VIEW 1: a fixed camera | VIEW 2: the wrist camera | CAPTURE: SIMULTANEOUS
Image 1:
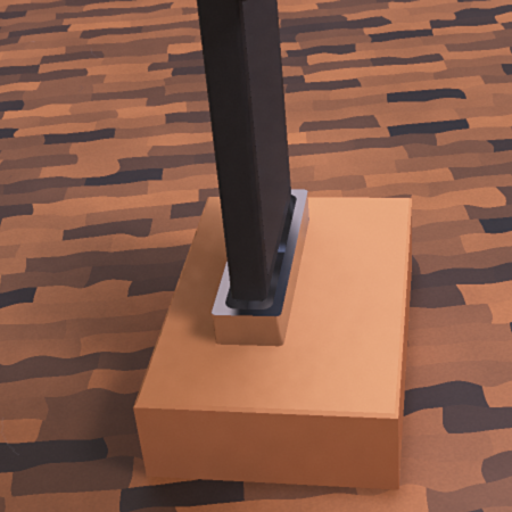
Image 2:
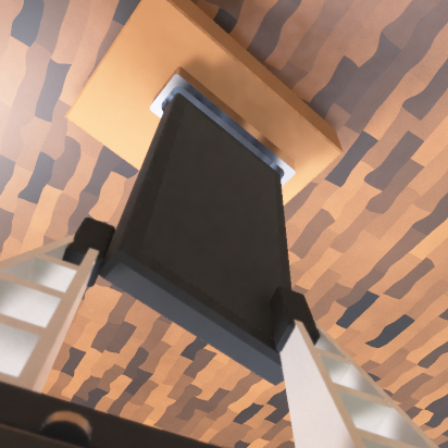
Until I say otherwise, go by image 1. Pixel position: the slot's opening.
[263, 247]
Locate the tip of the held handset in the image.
[263, 246]
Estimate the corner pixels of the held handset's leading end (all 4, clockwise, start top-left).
[265, 198], [286, 198], [262, 301], [237, 300]
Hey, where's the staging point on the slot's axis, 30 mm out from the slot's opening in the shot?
[253, 144]
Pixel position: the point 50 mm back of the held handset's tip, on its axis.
[247, 67]
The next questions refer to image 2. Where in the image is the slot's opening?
[224, 141]
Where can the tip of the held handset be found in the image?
[224, 142]
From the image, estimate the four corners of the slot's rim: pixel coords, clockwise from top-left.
[177, 83], [287, 173], [266, 192], [158, 107]
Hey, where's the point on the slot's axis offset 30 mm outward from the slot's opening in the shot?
[220, 179]
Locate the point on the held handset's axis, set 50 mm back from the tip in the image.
[216, 212]
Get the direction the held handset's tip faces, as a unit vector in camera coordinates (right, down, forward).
[0.09, -0.58, 0.81]
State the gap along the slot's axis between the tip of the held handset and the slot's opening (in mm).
0.2 mm
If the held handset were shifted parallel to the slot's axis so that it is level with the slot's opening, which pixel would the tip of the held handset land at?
[224, 142]
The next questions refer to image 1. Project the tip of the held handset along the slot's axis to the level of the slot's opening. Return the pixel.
[263, 246]
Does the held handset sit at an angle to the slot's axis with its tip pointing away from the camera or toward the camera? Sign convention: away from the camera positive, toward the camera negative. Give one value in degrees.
0
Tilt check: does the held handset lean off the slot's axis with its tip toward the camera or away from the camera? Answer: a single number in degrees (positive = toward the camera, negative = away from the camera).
0
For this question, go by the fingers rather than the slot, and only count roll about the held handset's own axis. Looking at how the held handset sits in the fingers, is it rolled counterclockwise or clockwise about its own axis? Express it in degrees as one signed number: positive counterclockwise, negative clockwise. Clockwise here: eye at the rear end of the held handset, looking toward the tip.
-18
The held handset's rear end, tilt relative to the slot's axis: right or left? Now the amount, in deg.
0°
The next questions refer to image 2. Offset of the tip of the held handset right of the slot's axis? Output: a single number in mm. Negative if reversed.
+0.1
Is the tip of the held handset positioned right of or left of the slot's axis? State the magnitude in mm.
right, 0.1 mm
